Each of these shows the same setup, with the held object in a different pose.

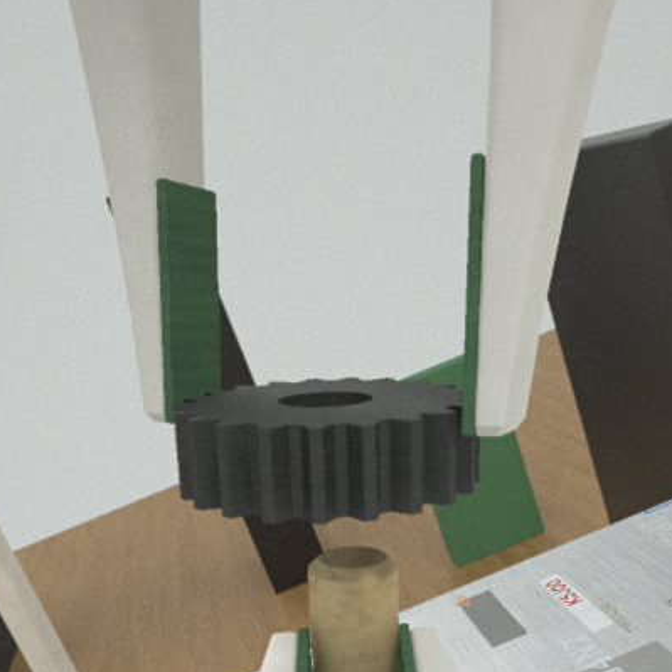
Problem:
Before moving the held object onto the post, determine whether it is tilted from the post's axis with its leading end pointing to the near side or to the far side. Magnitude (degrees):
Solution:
0°
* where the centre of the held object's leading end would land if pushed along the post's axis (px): x=330, y=542
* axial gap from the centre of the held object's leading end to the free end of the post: 8.8 mm

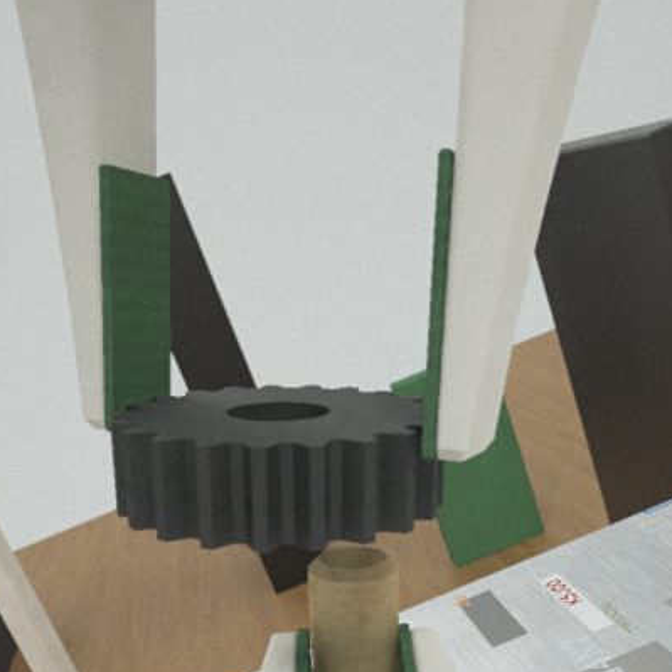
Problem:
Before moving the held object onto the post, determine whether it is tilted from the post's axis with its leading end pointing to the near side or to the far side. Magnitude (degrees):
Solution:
far side, 1°
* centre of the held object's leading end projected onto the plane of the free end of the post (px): x=283, y=569
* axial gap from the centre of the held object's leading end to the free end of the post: 9.2 mm

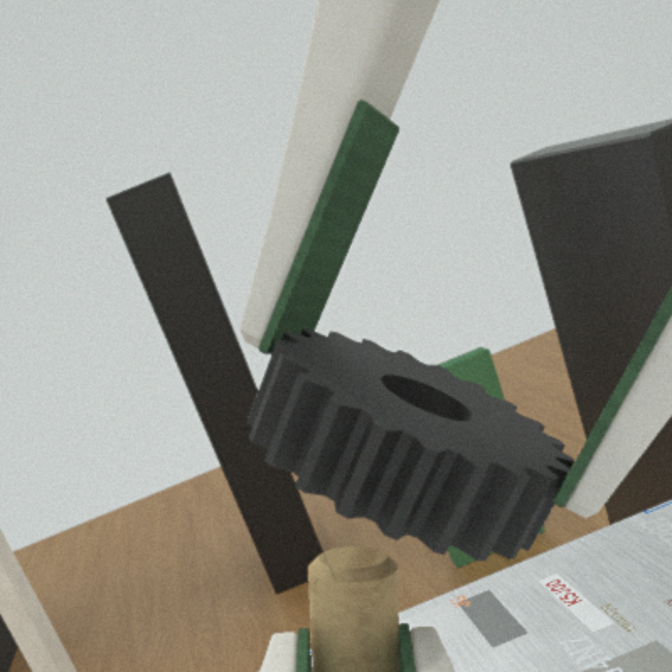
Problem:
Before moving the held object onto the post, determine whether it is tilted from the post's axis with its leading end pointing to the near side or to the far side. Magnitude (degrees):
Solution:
far side, 8°
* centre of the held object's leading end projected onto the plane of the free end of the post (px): x=393, y=549
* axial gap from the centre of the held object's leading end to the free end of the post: 10.4 mm

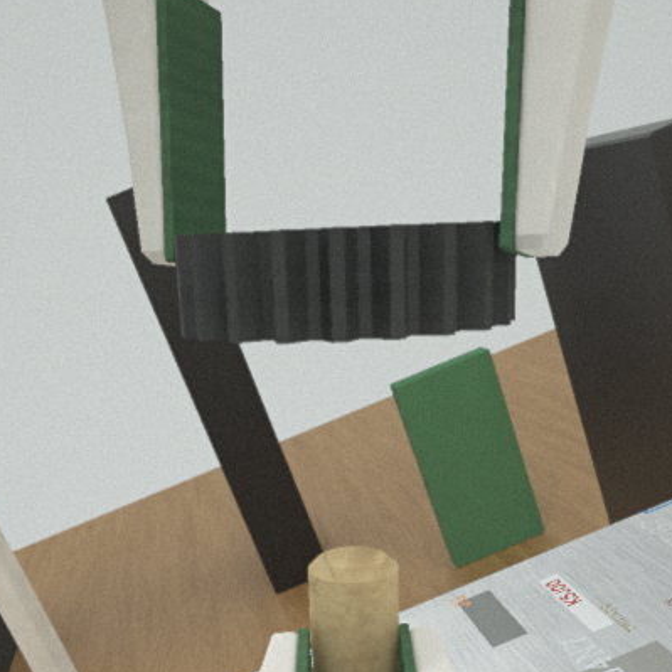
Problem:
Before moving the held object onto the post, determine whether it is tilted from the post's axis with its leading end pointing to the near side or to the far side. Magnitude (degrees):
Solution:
0°
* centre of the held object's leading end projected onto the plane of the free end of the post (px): x=352, y=556
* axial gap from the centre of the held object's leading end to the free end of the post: 30.0 mm

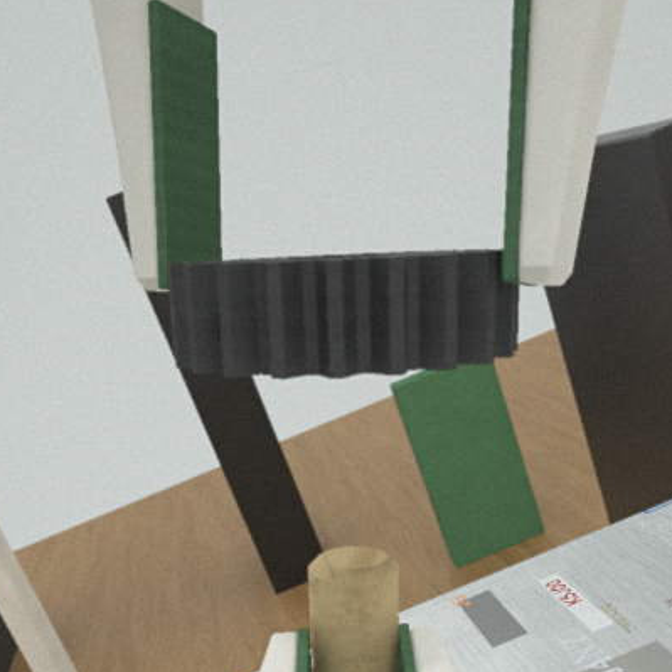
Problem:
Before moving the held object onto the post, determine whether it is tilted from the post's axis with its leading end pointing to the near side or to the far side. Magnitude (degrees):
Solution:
0°
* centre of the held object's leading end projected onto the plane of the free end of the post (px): x=350, y=567
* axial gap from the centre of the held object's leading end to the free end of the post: 26.9 mm

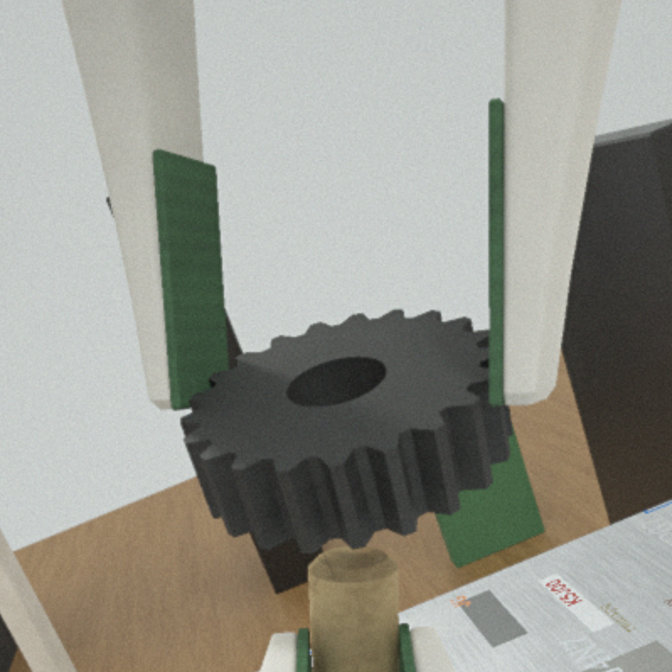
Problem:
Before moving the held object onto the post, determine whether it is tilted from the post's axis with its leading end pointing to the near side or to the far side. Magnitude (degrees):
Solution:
far side, 18°
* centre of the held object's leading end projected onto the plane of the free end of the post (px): x=358, y=551
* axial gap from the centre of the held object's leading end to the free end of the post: 12.9 mm
